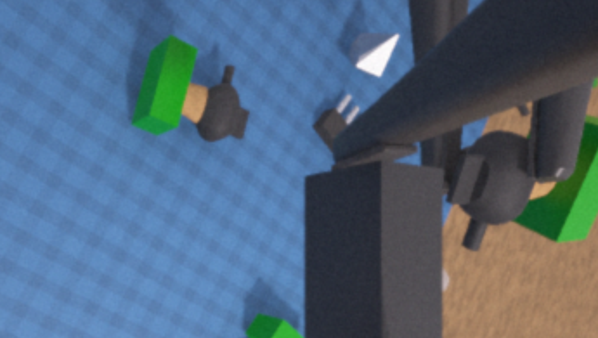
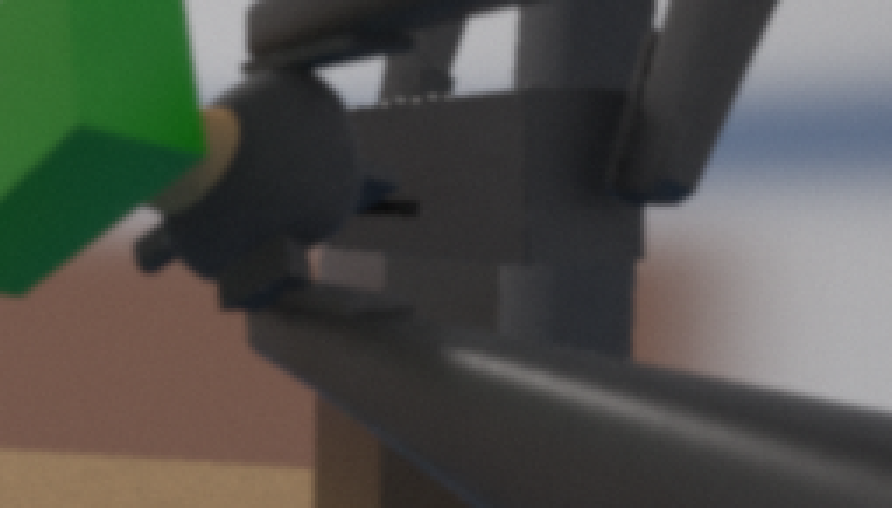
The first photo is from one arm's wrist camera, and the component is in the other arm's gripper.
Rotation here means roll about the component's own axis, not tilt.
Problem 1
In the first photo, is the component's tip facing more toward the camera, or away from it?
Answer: toward

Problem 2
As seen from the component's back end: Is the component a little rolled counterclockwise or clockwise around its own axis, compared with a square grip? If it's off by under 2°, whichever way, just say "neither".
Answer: counterclockwise

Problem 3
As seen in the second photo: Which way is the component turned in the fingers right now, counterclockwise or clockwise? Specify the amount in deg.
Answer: 26° counterclockwise
